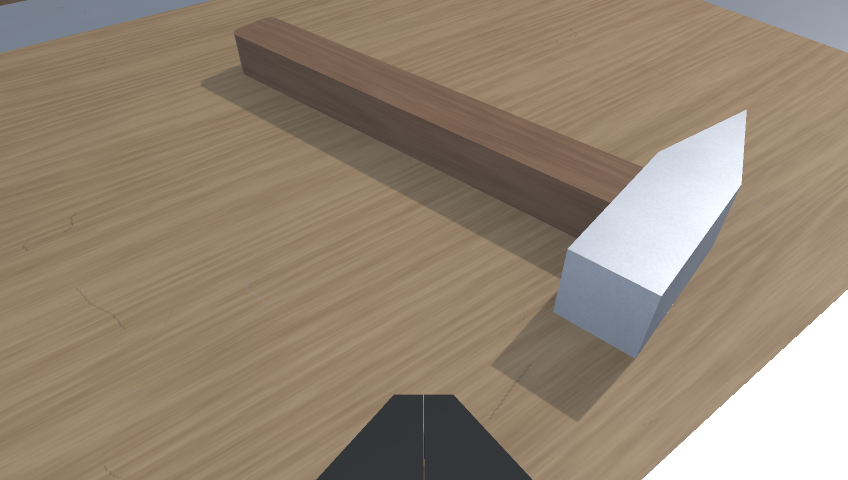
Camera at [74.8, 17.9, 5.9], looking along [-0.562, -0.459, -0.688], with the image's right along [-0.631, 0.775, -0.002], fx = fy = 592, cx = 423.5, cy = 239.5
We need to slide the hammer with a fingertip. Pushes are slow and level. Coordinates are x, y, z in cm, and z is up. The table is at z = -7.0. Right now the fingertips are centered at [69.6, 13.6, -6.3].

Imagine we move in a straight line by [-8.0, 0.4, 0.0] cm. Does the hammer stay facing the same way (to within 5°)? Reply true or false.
true

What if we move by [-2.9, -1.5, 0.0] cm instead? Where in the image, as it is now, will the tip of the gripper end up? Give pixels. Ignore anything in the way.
[449, 314]
